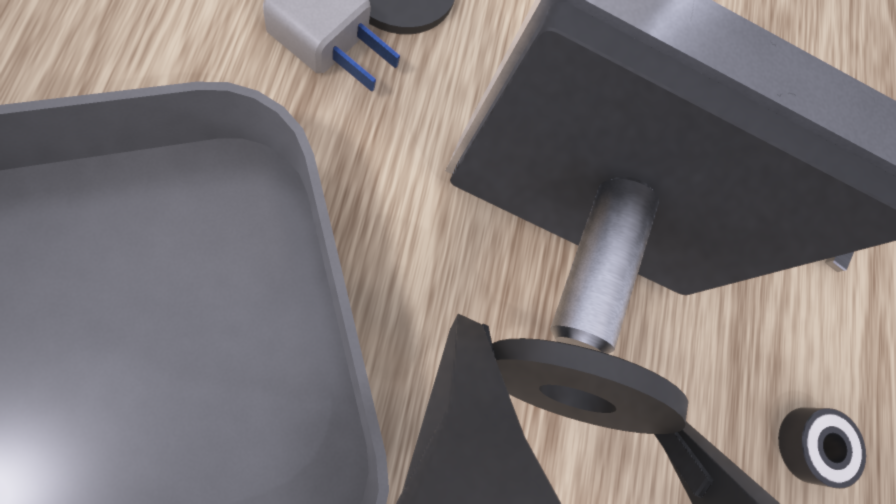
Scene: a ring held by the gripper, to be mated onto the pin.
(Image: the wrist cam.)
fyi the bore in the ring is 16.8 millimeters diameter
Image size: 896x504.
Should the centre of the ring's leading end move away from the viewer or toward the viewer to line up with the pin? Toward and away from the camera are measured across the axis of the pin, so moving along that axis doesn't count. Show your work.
Leading end at (581, 378), pin at (579, 347)
Gap along the axis ≈ 8.0 mm
Pushed straight on, it lands at (592, 345)
Its miss has a component of 6.1 px toward the viewer
Scale that way ≈ 1.04 px/mm
Offset = 6.1 / 1.04 = 5.9 mm
Answer: away

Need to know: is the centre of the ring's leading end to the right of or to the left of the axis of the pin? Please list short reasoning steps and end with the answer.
Leading end at (581, 378), pin at (579, 347)
Gap along the axis ≈ 8.0 mm
Pushed straight on, it lands at (592, 345)
Its miss has a component of 11.5 px to the right
Scale that way ≈ 4.5 px/mm
Offset = 11.5 / 4.5 = 2.6 mm
Answer: right

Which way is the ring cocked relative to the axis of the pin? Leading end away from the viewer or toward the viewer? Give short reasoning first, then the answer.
If it were straight, the ring would be seen about 79° from end-on
It's seen about 75° from end-on
Its rear end leans 79 - 75 = 4° toward the viewer, so its leading end points away from the viewer
Answer: away
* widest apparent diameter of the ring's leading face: 208 px
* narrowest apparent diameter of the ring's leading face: 55 px
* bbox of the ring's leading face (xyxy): [486, 337, 688, 414]
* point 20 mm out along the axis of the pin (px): (552, 429)
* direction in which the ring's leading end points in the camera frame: [0.31, -0.86, 0.40]
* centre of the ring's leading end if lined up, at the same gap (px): (568, 379)
